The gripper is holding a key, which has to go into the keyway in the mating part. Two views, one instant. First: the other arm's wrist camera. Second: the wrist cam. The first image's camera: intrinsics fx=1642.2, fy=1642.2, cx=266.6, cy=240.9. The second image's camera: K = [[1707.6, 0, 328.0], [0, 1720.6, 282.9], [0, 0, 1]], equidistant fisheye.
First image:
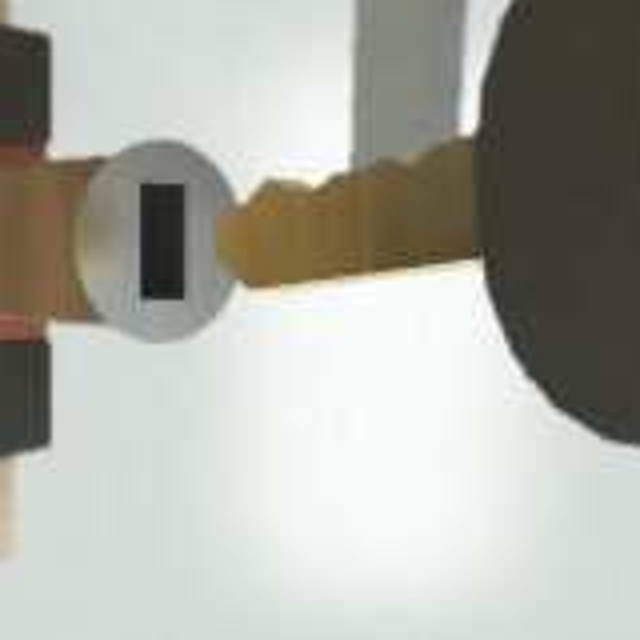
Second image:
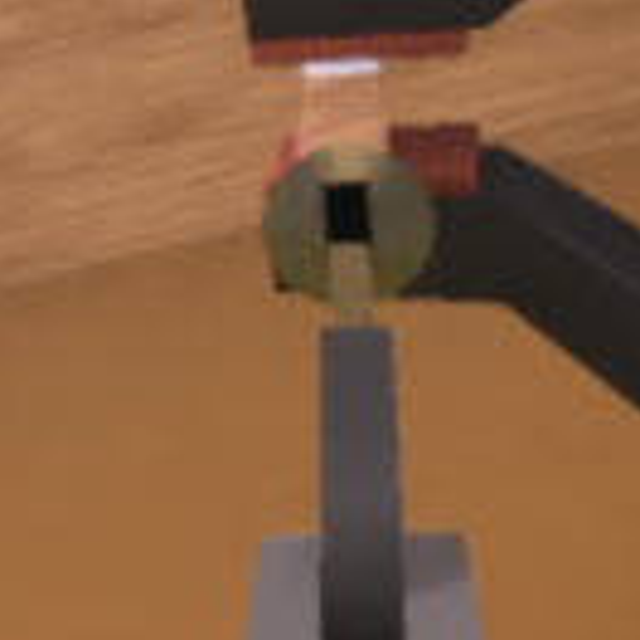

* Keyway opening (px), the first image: (162, 241)
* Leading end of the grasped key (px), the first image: (231, 242)
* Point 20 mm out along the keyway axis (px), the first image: (393, 241)
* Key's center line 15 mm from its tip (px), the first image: (416, 209)
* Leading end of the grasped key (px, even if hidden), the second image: (349, 263)
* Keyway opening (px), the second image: (348, 227)
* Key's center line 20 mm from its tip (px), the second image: (355, 433)
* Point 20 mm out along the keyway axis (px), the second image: (349, 349)
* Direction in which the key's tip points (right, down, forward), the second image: [-0.01, -0.48, 0.88]
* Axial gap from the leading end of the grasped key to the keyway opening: 6.9 mm
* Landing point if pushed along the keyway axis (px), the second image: (349, 226)
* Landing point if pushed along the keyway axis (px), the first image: (161, 242)

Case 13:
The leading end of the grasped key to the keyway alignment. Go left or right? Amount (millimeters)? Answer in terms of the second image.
0.1 mm left
